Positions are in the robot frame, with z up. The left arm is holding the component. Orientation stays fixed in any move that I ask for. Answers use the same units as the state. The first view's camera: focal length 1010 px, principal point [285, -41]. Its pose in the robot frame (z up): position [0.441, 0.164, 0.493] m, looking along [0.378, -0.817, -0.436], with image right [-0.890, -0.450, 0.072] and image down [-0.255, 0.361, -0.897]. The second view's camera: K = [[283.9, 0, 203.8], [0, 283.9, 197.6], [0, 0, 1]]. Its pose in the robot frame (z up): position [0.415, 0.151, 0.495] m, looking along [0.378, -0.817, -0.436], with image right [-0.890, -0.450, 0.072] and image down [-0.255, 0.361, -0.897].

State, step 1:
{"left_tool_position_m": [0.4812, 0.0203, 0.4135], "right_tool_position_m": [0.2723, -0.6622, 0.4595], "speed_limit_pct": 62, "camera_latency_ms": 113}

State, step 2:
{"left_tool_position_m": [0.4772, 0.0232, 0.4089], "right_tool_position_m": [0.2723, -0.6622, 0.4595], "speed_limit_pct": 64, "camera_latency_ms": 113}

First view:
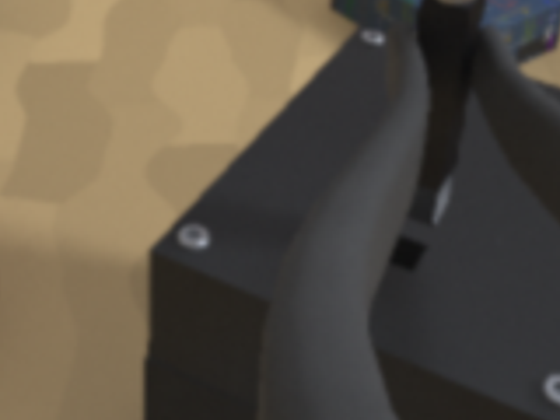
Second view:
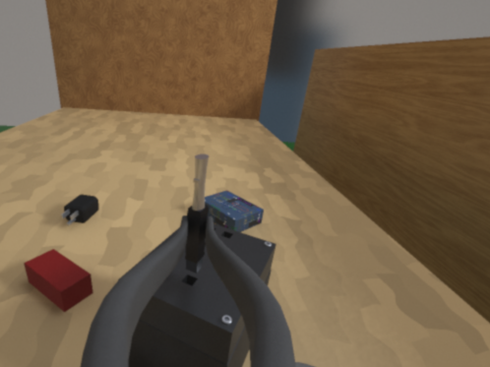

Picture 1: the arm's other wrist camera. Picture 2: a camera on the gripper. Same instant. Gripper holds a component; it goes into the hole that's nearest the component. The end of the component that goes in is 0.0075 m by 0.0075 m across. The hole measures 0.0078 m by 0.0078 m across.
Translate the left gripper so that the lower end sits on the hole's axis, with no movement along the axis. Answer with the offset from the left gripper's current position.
[0.0020, 0.0008, 0.0000]
